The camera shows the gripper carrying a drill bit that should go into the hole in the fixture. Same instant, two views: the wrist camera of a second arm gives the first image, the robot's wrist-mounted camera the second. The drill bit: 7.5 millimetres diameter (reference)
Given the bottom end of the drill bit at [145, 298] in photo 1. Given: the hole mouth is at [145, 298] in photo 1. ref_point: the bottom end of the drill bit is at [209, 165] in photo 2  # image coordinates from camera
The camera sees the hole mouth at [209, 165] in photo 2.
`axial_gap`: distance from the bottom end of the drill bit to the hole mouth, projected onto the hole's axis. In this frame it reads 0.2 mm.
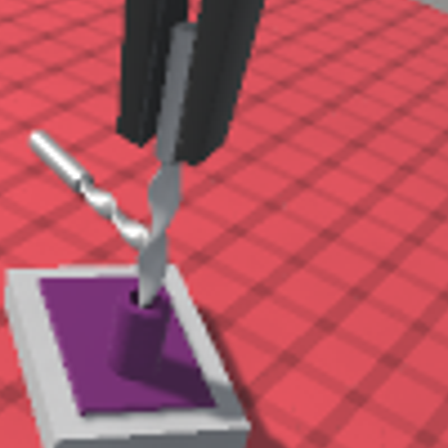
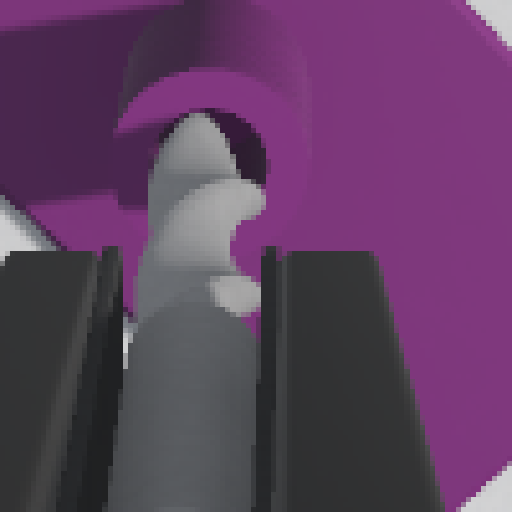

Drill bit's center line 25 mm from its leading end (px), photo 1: [161, 207]
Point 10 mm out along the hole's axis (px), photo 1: [152, 263]
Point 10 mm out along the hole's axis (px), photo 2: [204, 211]
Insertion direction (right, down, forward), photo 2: [0.00, -0.31, 0.95]
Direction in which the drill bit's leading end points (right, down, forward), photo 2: [-0.01, -0.31, 0.95]
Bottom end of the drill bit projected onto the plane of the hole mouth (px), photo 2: [209, 164]
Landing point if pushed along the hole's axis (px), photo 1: [145, 298]
